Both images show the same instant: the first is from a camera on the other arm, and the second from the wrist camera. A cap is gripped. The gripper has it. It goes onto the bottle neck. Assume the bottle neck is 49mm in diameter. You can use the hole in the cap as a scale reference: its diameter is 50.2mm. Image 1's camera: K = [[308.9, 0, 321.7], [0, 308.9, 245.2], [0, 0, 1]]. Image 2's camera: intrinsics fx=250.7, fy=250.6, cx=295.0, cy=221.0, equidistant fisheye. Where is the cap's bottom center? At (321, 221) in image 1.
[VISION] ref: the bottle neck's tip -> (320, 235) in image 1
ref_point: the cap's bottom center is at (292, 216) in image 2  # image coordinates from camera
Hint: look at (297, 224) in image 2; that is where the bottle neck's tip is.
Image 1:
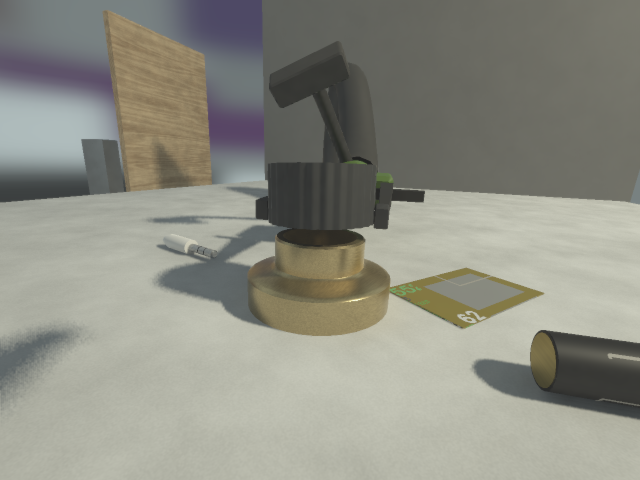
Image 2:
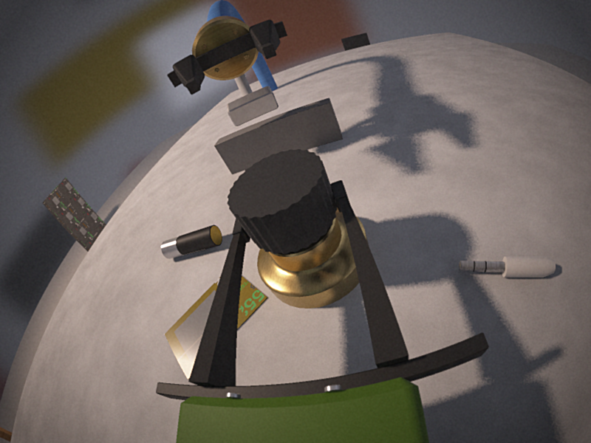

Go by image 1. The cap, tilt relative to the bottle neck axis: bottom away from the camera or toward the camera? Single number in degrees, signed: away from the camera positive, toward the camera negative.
-3
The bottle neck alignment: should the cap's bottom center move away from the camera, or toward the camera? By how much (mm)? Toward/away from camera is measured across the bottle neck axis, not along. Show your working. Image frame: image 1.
Image 1: bottom at (321, 221), bottle neck at (320, 235)
Image 2: bottom at (292, 216), bottle neck at (297, 224)
Let g be the gap along the axis, d the offset away from image 1's camera, and s the offset to the right in image 1
s ≈ 0.2 mm
In image 1 it looks 7.5 mm out along the axis: 0.97 g + 0.23 d = 7.5
In image 2 it looks 6.0 mm out along the axis: 0.77 g - 0.63 d + 0.07 s = 6.0
Solving: g = 7.7 mm, d = 0.0 mm
=> 0.0 mm
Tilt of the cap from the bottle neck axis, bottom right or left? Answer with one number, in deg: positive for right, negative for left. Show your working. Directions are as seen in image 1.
Bottom at (321, 221)
20 mm back along its center line: (321, 183)
If it were straight, that would be at (322, 183)
The difference has a component of 0.6 px left
At about 1.92 px/mm, that's 0.6 / 1.92 = 0.3 mm
Its upper end leans asin(0.3 / 20) = 1° that way, so its bottom points right
=> 1
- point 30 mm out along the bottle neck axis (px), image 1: (322, 179)
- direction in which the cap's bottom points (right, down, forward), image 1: [-0.02, 0.98, 0.21]
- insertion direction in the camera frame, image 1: [-0.03, 0.96, 0.26]
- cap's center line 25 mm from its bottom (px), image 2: (275, 185)
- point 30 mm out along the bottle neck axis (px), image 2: (277, 187)
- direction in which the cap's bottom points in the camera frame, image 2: [0.34, 0.66, 0.67]
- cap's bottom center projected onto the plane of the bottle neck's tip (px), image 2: (296, 224)
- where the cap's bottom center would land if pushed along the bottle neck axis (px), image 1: (320, 235)
